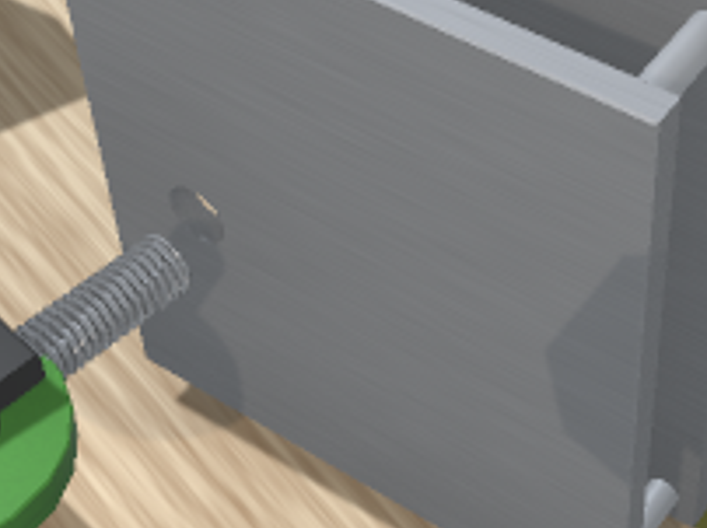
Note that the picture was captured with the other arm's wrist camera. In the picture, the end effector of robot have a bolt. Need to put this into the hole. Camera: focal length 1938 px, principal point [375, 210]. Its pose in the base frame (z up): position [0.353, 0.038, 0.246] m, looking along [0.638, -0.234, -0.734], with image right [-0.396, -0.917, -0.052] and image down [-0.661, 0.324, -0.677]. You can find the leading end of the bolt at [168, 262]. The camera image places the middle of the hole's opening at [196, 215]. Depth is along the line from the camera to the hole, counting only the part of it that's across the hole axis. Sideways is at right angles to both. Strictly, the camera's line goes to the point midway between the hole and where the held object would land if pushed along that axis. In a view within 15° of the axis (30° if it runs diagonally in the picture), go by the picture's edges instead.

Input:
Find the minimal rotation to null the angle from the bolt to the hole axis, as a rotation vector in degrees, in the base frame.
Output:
[-3, -2, 7]
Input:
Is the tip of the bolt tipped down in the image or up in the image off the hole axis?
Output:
Down
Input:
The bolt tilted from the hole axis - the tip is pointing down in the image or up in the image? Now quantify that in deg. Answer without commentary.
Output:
Down, 8 degrees
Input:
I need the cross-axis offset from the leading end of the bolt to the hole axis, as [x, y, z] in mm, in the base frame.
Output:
[1.8, 1.1, 0.6]
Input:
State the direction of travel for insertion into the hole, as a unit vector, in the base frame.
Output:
[0.51, -0.86, 0.00]
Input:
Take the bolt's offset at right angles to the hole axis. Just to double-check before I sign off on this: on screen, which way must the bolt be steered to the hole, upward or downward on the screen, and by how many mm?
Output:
Upward, 2 mm
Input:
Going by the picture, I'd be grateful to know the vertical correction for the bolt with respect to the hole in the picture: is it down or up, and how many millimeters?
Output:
Up, 2 mm
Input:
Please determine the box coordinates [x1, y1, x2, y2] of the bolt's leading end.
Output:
[145, 233, 192, 290]
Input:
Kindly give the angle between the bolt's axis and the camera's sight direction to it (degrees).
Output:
64 degrees
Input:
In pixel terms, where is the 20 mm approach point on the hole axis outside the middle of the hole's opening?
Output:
[105, 303]
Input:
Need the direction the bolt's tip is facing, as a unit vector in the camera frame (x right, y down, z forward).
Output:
[0.68, -0.51, 0.52]
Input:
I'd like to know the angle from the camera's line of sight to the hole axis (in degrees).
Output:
62 degrees
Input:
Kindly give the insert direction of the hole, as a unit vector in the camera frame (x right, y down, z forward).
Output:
[0.59, -0.61, 0.53]
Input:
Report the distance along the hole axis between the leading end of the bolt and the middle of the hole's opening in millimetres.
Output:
9 mm
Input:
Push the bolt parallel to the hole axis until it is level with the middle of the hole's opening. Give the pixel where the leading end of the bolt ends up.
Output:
[208, 223]
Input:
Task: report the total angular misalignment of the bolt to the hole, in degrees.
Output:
8 degrees
